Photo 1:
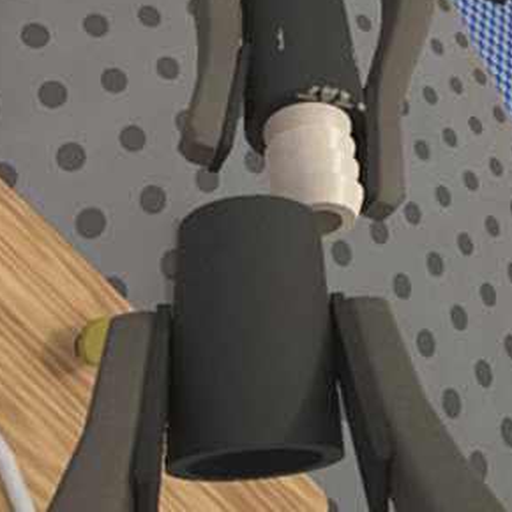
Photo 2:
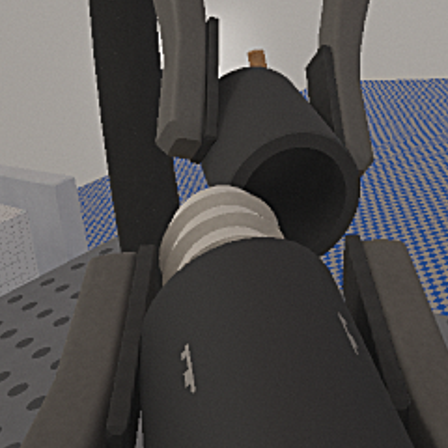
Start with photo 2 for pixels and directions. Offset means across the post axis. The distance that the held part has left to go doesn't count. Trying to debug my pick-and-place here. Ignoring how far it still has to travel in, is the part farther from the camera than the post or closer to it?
Farther
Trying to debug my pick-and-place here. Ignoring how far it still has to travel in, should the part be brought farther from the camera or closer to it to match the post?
Closer
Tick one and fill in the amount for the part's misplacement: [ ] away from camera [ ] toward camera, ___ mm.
Away from camera, 3.3 mm
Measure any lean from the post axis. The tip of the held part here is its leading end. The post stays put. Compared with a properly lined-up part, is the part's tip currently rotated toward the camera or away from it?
The tip is rotated 3° toward the camera.
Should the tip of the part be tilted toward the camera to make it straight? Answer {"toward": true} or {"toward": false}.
{"toward": false}
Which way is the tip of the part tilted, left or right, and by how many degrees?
Right, 2 degrees
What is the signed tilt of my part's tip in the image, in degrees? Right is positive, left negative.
2°
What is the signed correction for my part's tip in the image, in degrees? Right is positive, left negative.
-2°
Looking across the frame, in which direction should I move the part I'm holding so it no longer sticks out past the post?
To the left.
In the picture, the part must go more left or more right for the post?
More left
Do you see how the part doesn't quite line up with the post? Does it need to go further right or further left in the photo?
It needs to go further left.
